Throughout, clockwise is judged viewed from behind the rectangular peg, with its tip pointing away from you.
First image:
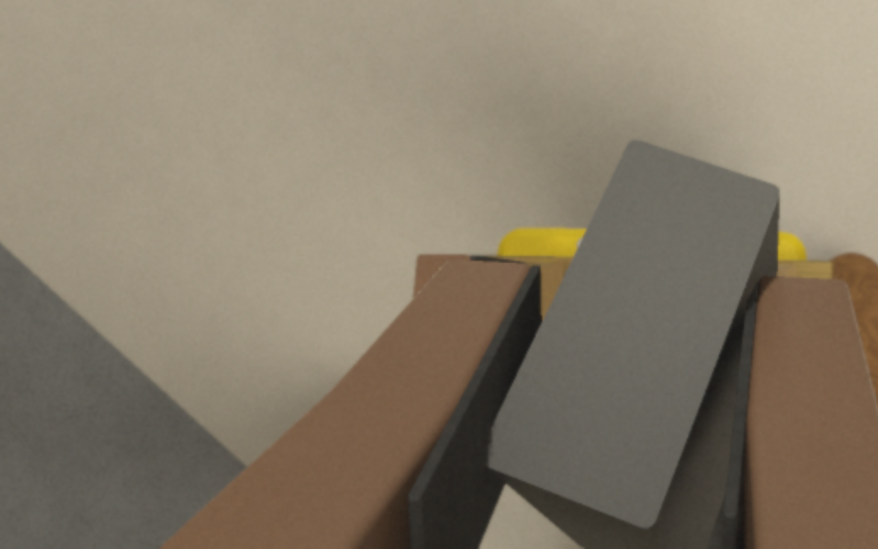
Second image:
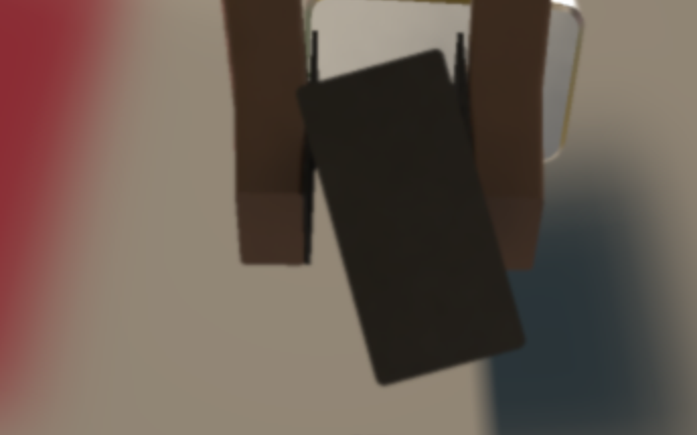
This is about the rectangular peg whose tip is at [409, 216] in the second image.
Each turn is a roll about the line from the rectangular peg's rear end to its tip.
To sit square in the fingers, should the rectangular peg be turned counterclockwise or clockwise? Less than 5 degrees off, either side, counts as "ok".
counterclockwise
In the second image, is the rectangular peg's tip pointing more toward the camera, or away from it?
toward
